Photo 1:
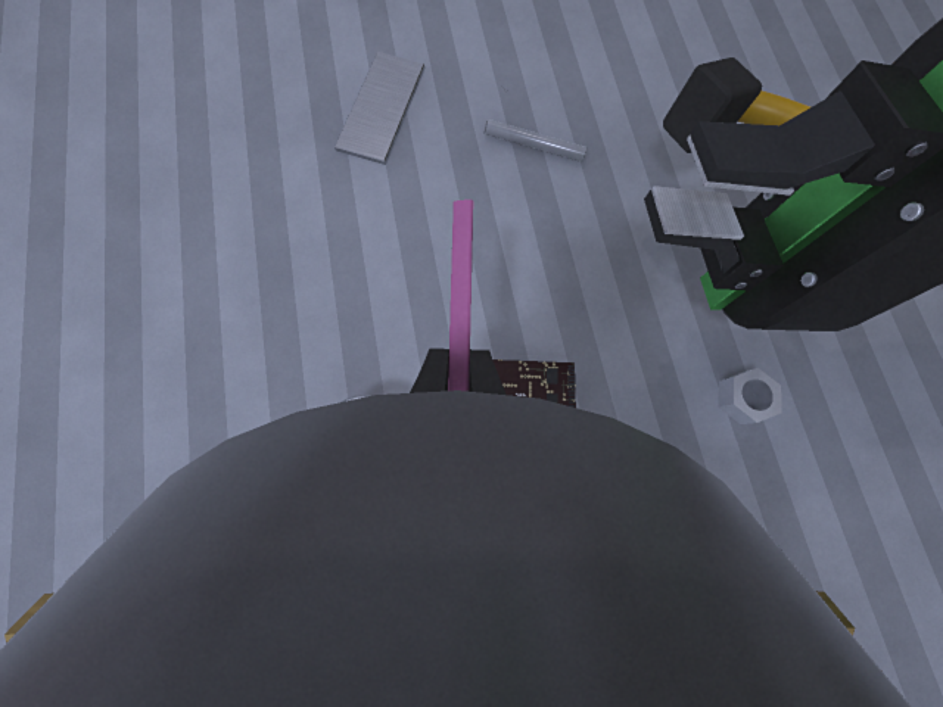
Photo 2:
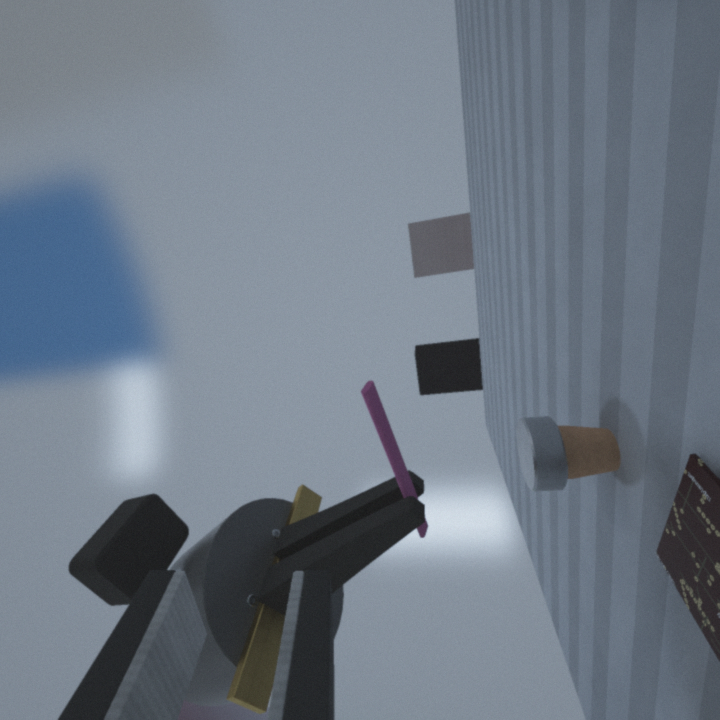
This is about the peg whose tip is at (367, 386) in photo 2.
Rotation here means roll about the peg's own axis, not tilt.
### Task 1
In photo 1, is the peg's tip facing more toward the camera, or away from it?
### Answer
Away

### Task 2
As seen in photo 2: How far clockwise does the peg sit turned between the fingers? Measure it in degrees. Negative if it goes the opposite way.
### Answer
18
